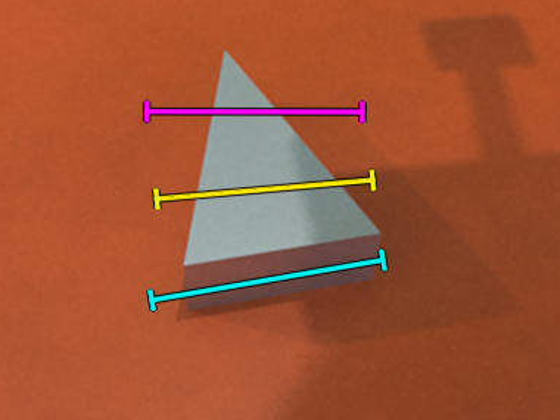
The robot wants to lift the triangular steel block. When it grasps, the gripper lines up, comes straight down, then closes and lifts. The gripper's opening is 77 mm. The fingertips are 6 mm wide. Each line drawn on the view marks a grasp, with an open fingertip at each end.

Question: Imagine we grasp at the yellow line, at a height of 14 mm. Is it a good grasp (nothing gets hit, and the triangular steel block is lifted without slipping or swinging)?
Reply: Yes.
